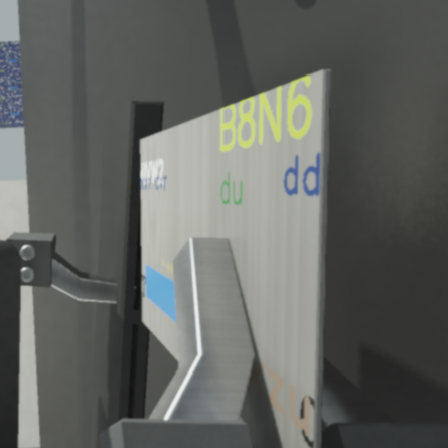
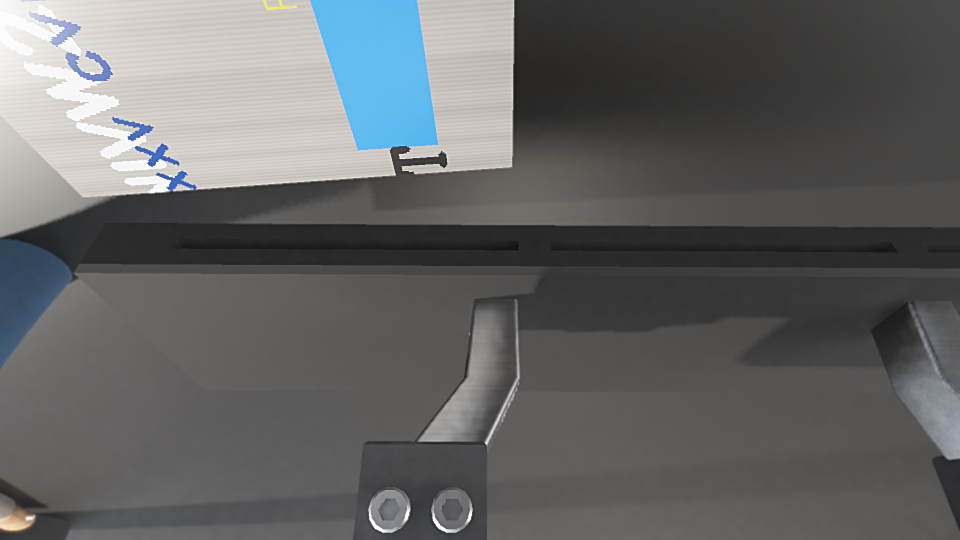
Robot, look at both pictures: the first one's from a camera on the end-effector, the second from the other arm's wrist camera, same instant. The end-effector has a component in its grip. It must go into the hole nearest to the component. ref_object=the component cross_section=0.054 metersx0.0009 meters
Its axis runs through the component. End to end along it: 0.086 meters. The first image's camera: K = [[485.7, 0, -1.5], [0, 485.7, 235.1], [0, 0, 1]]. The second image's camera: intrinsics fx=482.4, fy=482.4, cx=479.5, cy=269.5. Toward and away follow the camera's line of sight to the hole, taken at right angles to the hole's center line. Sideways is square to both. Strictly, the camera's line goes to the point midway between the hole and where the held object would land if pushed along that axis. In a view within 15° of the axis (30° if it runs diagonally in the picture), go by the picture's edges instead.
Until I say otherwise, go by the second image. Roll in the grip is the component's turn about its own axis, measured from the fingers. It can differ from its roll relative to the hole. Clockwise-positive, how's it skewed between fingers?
-3°

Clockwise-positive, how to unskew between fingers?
+3°

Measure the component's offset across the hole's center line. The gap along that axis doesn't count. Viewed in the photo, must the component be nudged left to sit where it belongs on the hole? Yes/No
No

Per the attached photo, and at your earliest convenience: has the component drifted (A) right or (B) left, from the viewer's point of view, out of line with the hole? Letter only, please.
B

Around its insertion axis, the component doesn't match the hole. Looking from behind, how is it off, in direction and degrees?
Counter-clockwise by 3°

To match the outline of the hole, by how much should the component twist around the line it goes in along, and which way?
Clockwise, 3°.

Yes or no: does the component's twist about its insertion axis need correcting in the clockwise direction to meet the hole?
Yes

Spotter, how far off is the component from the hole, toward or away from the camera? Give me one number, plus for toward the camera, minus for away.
+2.9 mm

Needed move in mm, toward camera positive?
-2.9 mm

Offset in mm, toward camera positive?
2.9 mm

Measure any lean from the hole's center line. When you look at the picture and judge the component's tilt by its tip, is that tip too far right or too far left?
The tip is too far right.

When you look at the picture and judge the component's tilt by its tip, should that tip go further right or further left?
The tip should go further left.

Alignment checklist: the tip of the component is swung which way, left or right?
right
